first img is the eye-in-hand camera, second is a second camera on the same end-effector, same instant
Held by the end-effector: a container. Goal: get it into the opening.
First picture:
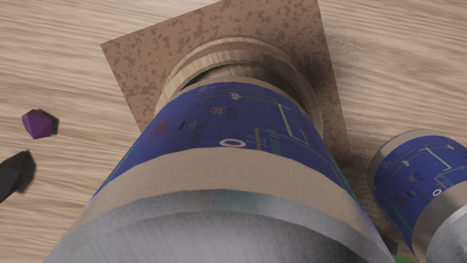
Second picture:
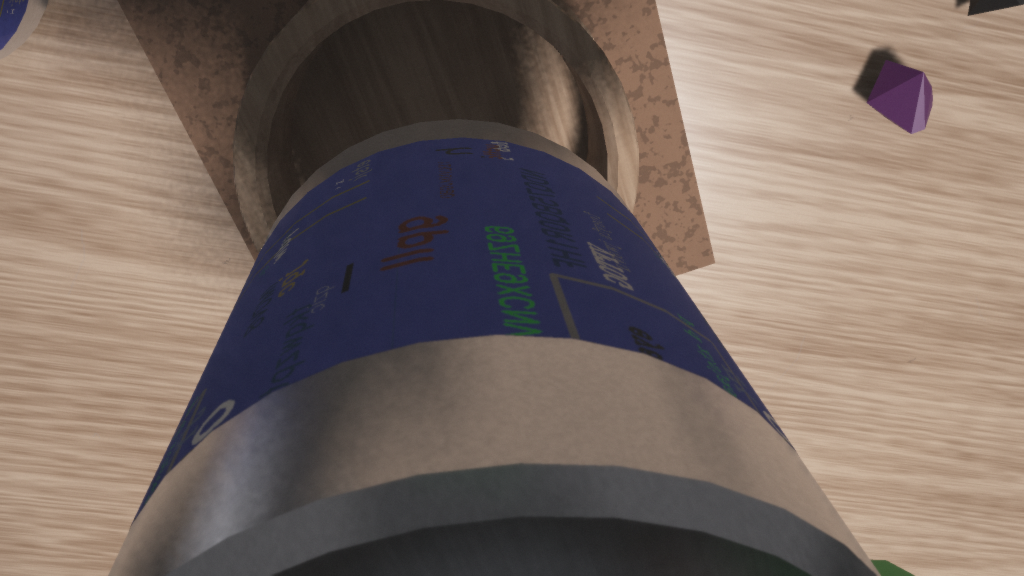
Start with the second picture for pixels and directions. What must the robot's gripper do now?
Tilt the container's back end 2° left, pivoting on its leading end. Shift the container 3.7 mm left and 8.5 mm toward the camera. Then slide it straight in.
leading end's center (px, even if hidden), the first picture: (232, 160)
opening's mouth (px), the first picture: (238, 136)
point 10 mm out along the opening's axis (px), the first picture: (238, 145)
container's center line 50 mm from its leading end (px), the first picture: (227, 247)
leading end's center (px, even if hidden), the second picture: (458, 309)
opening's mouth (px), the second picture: (440, 183)
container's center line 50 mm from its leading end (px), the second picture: (478, 525)
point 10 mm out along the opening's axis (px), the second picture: (439, 197)
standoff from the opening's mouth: 43.4 mm
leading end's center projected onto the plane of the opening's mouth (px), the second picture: (456, 220)
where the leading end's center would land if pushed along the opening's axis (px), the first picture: (231, 120)

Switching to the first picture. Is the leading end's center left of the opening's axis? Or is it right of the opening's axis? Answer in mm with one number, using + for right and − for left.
-3.0

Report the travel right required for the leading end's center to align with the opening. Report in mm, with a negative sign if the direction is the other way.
+3.0
